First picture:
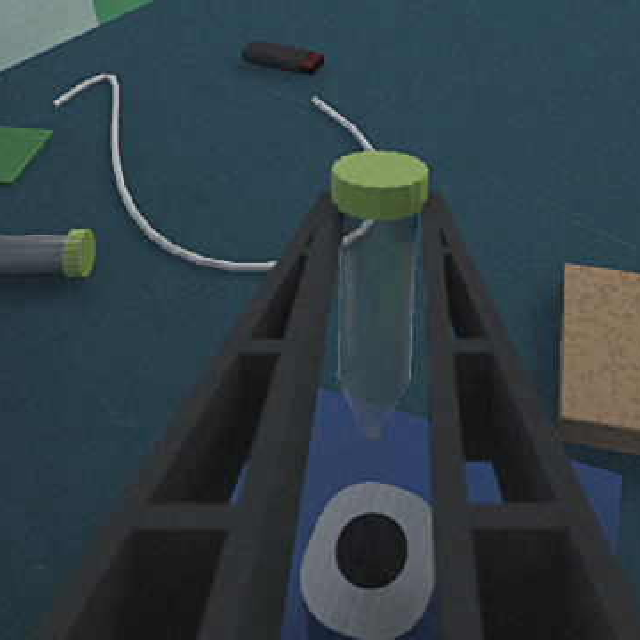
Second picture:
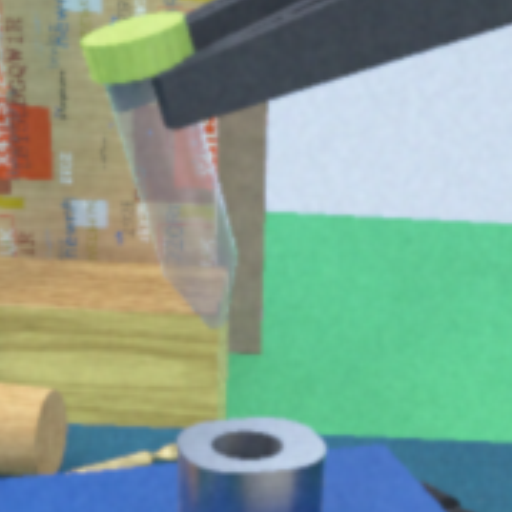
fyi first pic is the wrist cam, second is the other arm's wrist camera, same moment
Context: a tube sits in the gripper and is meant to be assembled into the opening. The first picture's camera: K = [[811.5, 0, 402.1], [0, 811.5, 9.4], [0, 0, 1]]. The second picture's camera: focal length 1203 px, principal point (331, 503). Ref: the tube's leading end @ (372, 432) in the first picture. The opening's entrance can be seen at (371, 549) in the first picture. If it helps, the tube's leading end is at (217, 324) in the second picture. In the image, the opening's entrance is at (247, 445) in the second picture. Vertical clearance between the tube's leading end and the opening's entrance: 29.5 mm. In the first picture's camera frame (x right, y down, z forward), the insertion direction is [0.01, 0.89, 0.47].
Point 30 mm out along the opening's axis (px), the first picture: (368, 466)
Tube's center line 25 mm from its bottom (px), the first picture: (375, 328)
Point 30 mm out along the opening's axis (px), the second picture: (250, 317)
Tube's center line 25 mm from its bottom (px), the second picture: (185, 213)
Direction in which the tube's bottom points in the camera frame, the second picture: [0.20, 0.81, 0.55]
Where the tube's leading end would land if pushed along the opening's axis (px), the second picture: (215, 451)
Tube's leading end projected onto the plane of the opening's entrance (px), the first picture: (375, 513)

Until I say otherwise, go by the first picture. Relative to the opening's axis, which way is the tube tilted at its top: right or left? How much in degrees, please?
4° right

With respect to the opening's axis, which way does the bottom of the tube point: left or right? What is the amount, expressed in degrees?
4° left

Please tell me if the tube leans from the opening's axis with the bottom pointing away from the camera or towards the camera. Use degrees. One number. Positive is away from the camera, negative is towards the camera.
-17

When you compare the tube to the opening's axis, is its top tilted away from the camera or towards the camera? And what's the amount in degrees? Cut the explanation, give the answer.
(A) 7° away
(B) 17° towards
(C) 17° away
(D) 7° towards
C

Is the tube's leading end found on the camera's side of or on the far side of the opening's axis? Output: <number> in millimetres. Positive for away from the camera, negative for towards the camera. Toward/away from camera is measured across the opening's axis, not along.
8

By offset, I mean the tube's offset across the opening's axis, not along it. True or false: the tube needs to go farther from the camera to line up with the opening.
False
